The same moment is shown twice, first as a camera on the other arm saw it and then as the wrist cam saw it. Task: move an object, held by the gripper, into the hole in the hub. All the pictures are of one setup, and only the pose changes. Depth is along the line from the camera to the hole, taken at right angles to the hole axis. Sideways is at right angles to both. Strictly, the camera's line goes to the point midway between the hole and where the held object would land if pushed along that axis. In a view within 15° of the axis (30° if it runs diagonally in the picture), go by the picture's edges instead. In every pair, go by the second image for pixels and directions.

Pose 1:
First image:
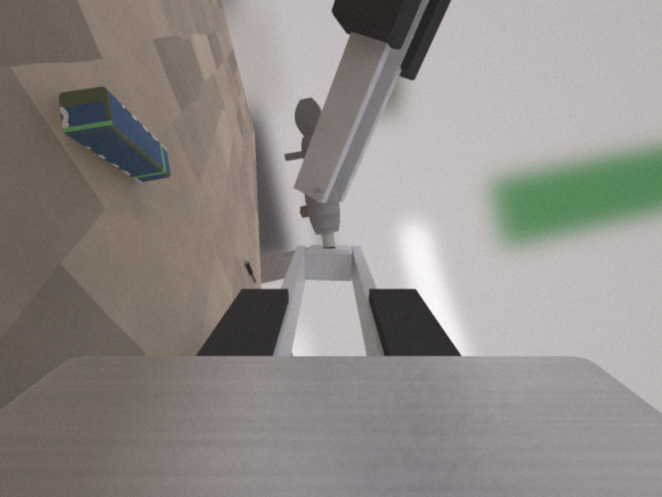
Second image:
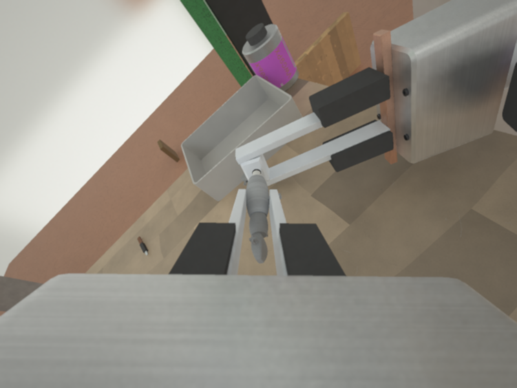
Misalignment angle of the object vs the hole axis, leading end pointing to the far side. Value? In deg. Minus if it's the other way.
-9

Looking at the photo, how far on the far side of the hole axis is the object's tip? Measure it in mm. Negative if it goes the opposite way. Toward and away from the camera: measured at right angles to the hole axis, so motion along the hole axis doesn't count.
0.0

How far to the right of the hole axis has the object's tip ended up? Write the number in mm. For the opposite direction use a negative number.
-0.1

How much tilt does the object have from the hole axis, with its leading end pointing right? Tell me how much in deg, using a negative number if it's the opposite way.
-2
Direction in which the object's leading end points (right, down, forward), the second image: [-0.03, -0.78, 0.62]

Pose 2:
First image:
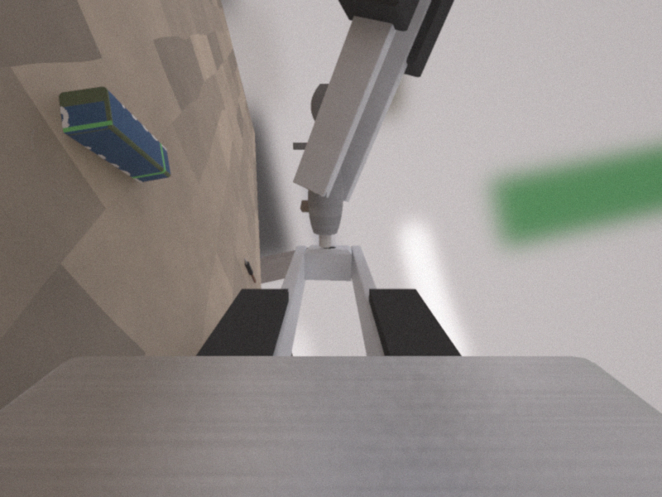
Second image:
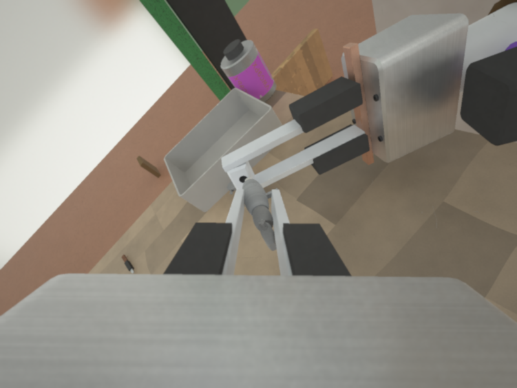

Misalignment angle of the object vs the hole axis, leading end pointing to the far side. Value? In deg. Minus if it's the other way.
4

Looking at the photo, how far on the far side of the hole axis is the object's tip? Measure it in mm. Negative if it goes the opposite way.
0.7

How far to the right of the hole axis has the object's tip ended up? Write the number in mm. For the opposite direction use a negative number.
4.2

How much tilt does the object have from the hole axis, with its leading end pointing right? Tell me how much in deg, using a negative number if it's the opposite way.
-8
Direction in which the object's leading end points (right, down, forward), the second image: [-0.22, -0.56, 0.80]

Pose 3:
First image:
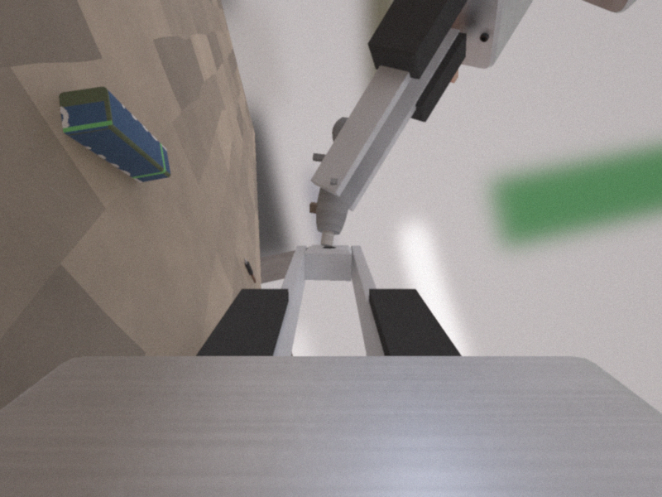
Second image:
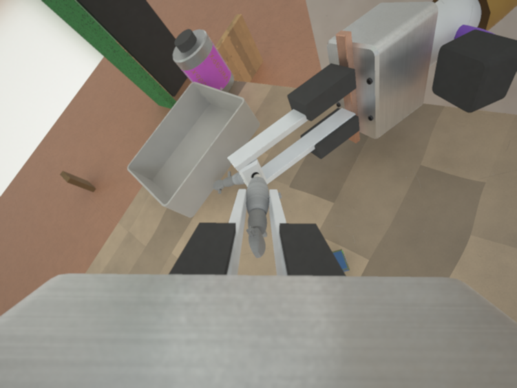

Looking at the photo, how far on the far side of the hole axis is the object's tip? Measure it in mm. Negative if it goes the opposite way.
1.6

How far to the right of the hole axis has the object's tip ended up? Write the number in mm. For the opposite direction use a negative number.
1.1

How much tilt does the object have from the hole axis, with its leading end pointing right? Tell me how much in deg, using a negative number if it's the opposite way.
20
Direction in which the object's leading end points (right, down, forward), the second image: [0.01, -0.67, 0.74]

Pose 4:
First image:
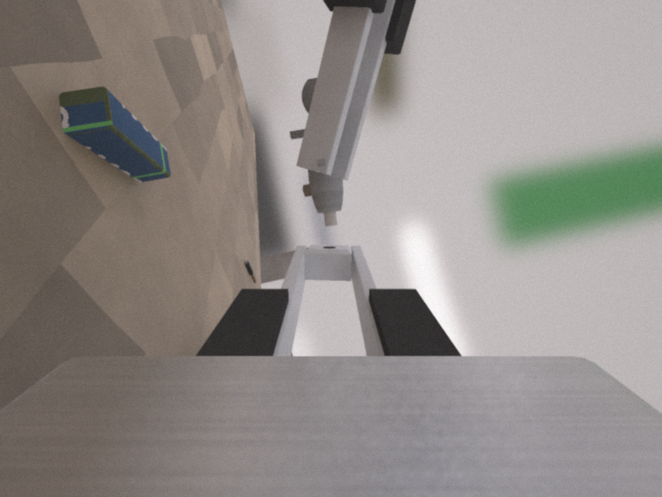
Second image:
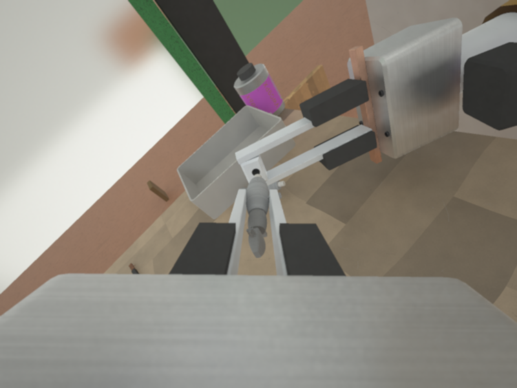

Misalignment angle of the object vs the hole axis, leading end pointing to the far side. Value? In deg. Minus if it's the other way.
-9

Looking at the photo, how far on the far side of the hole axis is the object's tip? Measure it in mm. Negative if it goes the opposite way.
-1.3

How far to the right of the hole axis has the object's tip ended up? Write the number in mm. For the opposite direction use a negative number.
1.1

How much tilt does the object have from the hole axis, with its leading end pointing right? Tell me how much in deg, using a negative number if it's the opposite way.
4
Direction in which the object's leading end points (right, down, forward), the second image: [0.01, -0.67, 0.74]

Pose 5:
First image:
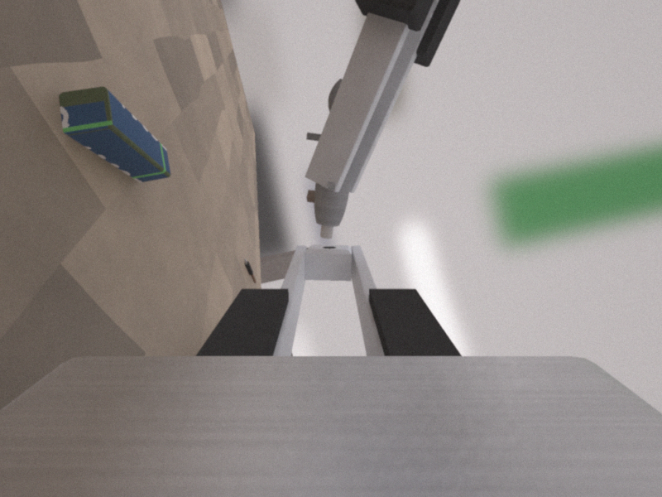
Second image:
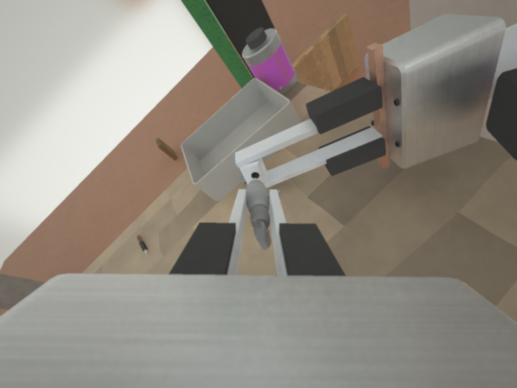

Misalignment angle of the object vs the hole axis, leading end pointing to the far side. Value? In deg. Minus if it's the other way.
10

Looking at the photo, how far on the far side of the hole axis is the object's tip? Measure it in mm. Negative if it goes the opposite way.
2.1

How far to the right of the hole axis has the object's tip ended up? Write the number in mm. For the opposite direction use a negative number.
-0.1

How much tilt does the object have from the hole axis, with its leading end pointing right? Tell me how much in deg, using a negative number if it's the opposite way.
-5
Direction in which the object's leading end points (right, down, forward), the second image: [-0.07, -0.54, 0.84]
